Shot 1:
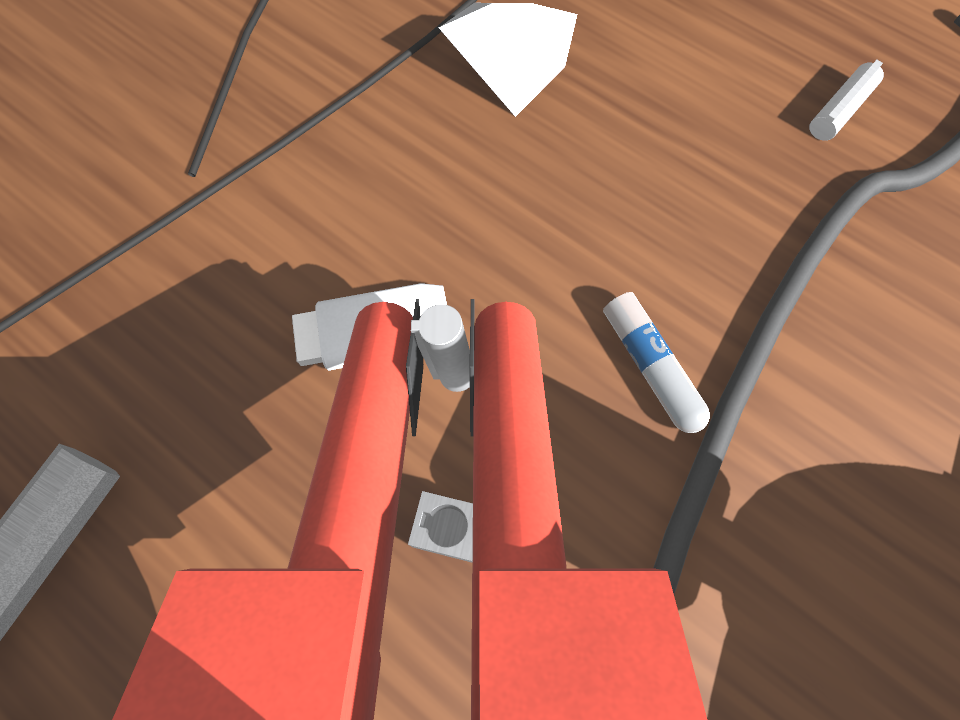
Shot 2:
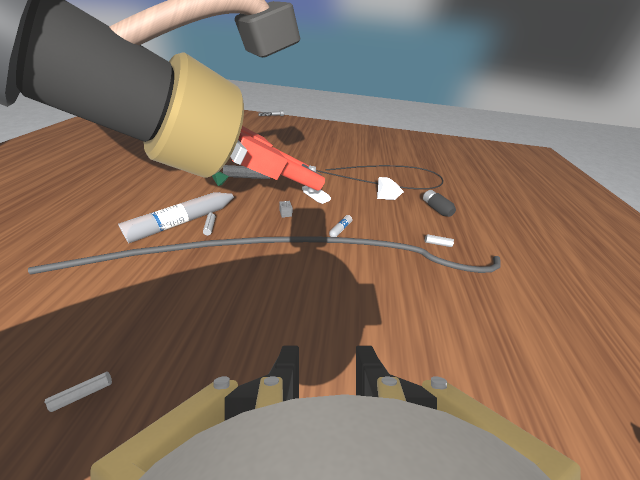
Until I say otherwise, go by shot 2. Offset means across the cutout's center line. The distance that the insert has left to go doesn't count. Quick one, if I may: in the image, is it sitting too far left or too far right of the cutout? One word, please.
right

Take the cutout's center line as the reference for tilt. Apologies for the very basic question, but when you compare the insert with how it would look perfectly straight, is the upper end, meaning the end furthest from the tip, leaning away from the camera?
Yes

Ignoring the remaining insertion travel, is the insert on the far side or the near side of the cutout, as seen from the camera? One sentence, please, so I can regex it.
It is on the far side.

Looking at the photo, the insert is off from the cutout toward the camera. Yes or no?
No

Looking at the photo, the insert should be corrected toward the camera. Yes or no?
Yes

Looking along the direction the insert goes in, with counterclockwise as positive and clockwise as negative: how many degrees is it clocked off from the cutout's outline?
14°

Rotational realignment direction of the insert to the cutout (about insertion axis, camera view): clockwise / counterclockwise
clockwise

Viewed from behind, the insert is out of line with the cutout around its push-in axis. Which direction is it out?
Counterclockwise
